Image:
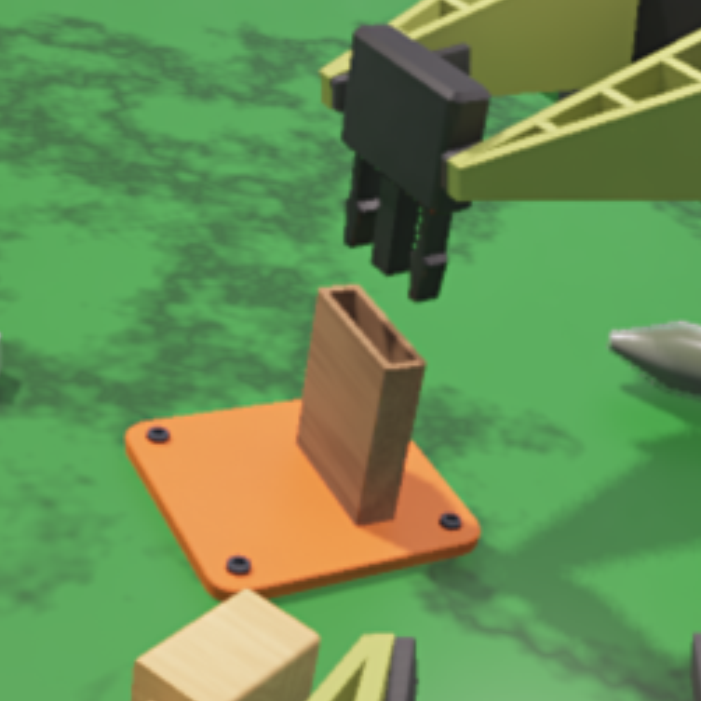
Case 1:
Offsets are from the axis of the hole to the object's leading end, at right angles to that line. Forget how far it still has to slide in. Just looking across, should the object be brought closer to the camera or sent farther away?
farther away
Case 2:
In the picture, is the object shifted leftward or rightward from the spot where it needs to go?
It's shifted rightward.
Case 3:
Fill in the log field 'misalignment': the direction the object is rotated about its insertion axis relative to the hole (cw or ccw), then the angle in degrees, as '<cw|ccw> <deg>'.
ccw 7
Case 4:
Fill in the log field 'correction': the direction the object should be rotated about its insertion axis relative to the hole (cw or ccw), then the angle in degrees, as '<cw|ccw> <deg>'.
cw 7
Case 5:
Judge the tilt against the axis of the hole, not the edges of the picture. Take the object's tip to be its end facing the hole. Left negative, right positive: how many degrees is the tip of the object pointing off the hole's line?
2°
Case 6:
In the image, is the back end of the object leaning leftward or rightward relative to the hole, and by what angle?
Leftward, 2°
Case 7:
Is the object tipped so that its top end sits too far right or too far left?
left
